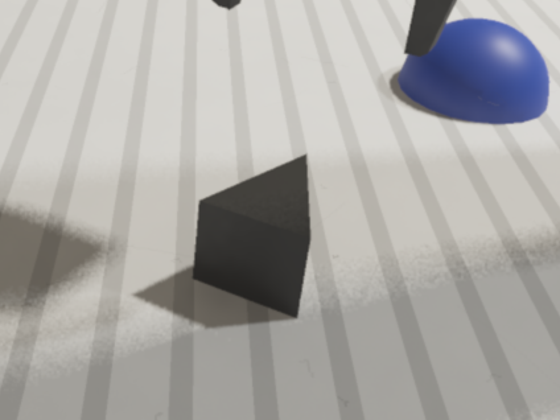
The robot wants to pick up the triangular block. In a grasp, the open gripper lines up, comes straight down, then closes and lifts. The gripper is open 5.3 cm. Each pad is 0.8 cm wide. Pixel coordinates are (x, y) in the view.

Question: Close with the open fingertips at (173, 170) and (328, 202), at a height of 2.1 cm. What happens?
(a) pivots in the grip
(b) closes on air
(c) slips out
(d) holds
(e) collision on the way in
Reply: d
